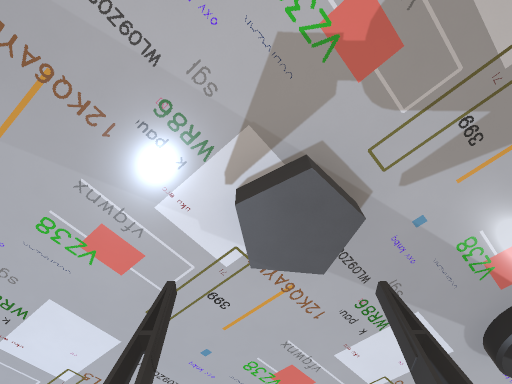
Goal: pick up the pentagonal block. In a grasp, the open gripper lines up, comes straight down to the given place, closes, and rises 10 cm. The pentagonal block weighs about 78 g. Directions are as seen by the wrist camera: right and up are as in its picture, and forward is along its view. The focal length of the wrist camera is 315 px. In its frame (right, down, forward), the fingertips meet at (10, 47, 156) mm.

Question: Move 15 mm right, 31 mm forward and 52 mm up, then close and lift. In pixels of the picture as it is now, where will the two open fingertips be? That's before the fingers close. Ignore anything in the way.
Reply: (215, 182) and (382, 183)

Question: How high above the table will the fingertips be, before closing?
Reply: 15 mm

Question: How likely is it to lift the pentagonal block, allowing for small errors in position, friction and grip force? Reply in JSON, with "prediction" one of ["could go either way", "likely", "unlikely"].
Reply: {"prediction": "unlikely"}

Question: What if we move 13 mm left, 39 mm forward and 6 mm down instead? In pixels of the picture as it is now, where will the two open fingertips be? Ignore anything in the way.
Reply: (170, 277) and (331, 277)

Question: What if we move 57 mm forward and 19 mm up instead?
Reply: (197, 233) and (344, 233)

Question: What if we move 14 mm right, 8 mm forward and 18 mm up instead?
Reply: (207, 247) and (397, 248)

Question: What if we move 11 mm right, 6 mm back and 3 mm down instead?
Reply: (195, 296) and (403, 296)
